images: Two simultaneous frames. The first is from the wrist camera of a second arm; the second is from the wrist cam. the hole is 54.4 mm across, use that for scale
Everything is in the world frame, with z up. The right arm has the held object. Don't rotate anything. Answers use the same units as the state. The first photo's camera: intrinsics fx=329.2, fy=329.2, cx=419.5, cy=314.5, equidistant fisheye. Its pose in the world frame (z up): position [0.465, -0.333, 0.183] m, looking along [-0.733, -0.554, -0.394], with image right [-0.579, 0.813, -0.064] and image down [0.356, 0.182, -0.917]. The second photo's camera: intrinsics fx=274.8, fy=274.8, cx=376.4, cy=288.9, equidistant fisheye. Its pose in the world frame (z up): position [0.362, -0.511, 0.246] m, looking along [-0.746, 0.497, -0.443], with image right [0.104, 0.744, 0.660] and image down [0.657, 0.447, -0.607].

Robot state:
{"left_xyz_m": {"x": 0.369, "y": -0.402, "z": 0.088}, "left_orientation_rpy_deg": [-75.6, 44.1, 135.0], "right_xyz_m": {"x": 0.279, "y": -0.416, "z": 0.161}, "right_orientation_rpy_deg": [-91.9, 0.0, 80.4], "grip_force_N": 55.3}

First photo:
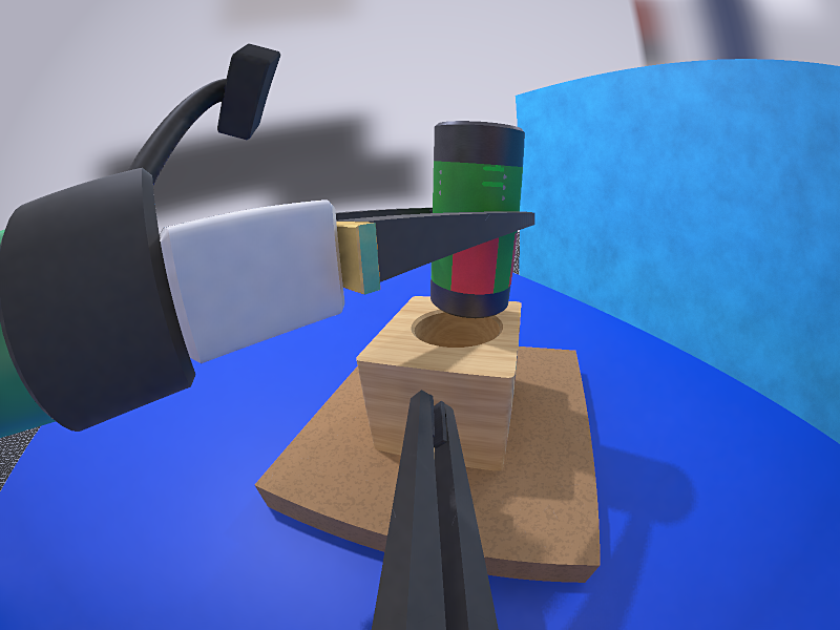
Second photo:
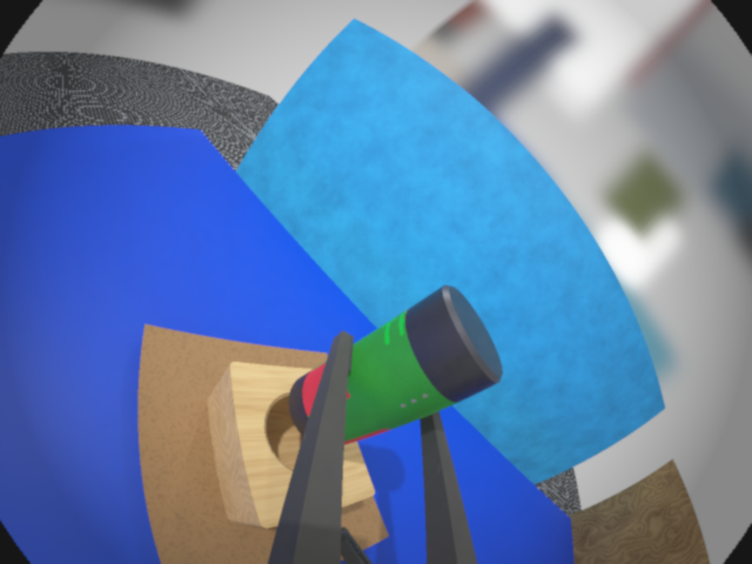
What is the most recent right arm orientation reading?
[-91.9, 0.0, 80.4]

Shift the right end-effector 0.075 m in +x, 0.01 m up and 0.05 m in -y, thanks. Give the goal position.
{"x": 0.354, "y": -0.466, "z": 0.171}
